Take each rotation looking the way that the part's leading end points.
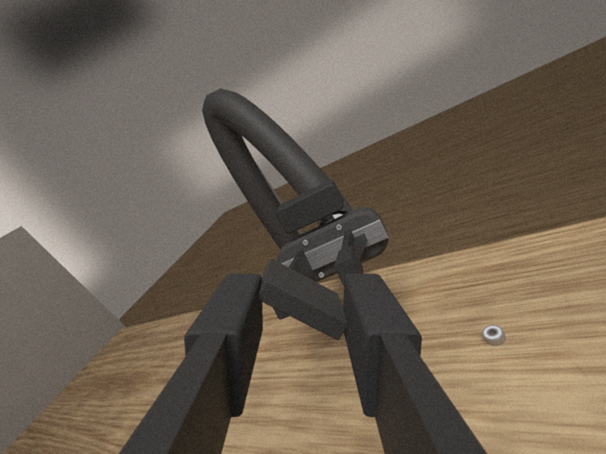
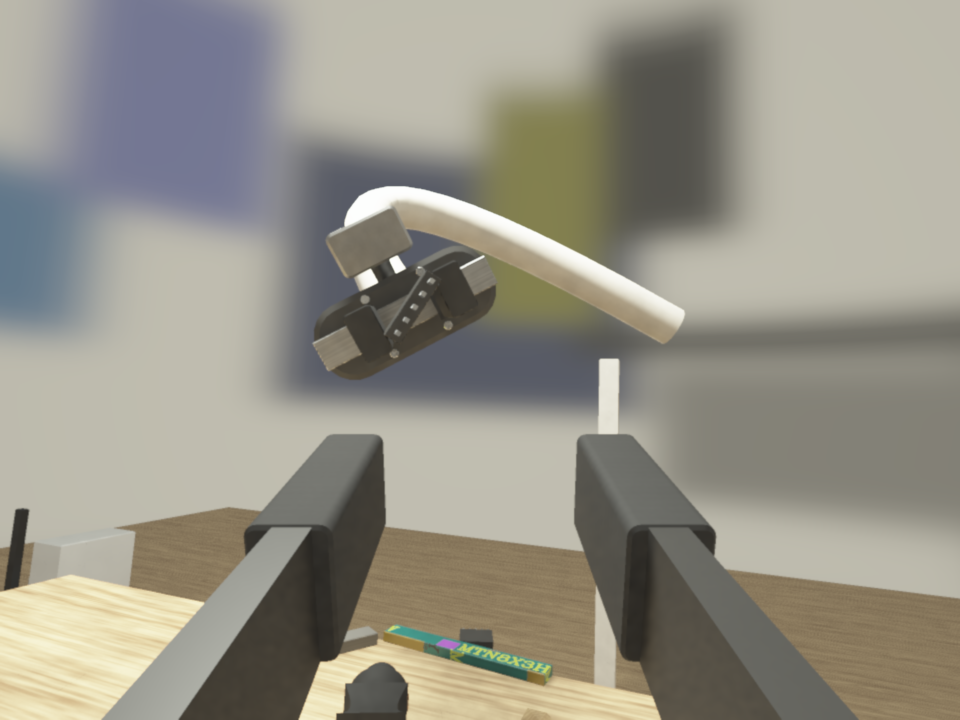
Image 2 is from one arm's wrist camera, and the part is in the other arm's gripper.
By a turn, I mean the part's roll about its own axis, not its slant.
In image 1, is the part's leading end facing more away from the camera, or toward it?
away
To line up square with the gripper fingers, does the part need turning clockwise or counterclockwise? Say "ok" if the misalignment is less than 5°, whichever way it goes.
counterclockwise
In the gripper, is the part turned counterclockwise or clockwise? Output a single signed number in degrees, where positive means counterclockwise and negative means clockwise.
-29.3
